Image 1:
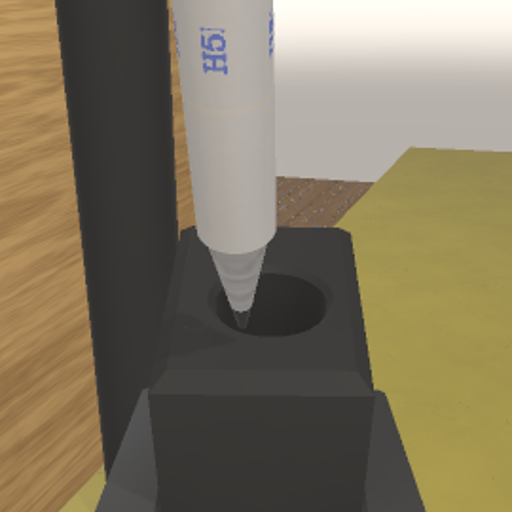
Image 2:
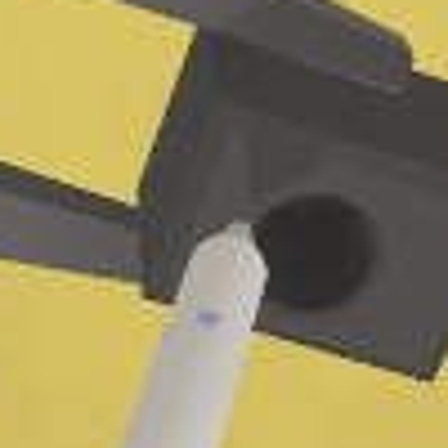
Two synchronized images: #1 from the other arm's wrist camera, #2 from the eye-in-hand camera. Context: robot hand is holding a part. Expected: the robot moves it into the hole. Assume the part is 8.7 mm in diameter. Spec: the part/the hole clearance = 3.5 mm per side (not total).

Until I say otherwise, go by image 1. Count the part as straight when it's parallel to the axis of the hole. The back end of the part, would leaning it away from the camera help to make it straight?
Yes

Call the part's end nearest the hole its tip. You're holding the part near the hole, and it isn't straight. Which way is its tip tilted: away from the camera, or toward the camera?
away

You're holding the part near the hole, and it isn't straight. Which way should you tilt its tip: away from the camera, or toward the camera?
toward

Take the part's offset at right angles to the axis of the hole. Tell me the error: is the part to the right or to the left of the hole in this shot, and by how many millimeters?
To the left, 3.7 millimeters

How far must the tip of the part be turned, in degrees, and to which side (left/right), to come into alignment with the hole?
2 degrees, left

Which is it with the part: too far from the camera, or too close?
Too close to the camera, 10.3 mm.

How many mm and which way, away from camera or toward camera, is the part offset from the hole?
10.3 mm toward the camera.
